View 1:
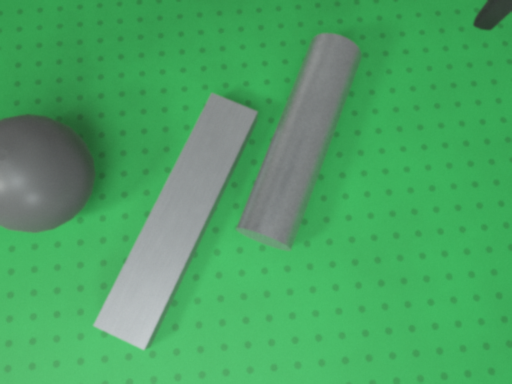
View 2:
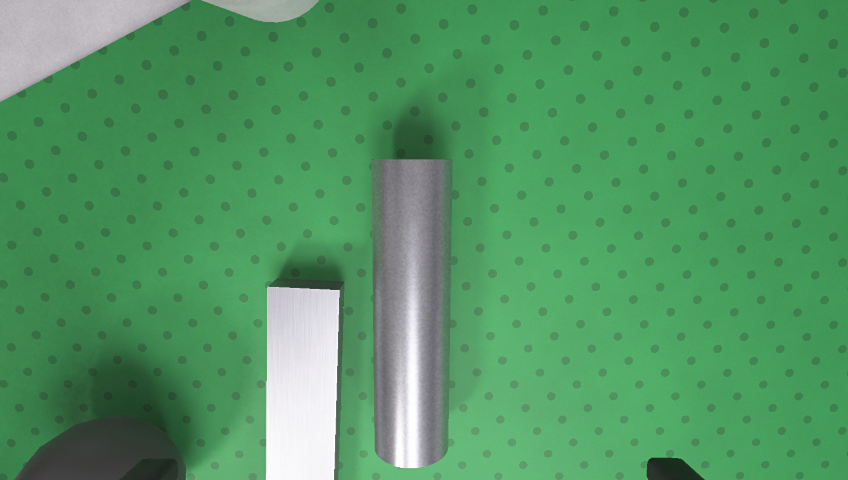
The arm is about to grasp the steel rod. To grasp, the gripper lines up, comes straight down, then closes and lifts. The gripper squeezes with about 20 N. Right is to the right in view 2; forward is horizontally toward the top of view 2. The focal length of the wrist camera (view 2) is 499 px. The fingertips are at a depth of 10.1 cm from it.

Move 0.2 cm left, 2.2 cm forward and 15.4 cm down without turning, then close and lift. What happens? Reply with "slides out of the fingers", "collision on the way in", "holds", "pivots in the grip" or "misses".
pivots in the grip
